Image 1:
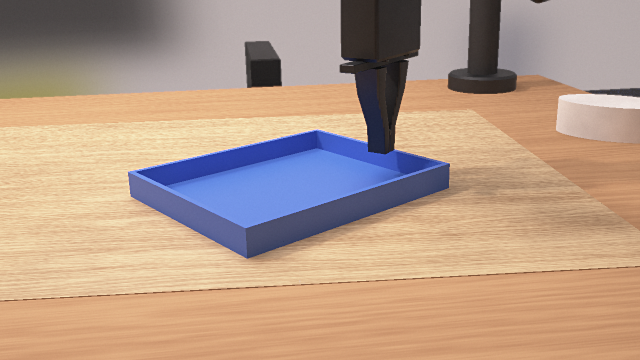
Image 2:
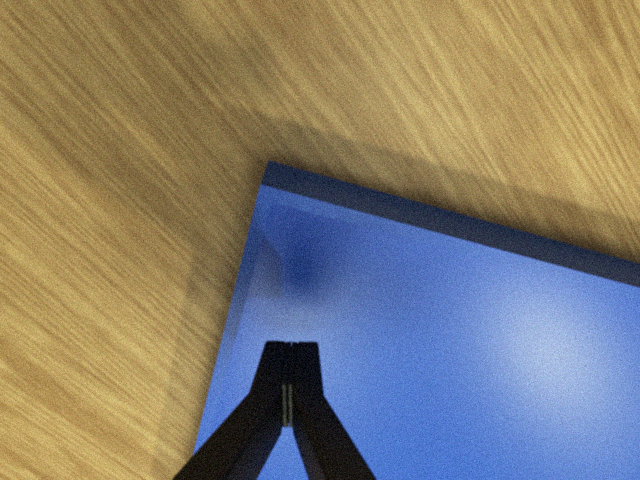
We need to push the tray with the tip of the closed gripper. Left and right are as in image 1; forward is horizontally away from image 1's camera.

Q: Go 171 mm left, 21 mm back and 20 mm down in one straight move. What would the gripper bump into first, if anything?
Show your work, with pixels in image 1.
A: Path of the gripper's tip: (381, 150) to (161, 187)
Height above the table: 24 mm to 4 mm
After 163 mm, a finger hits the tray at (173, 163).
Answer: The tray
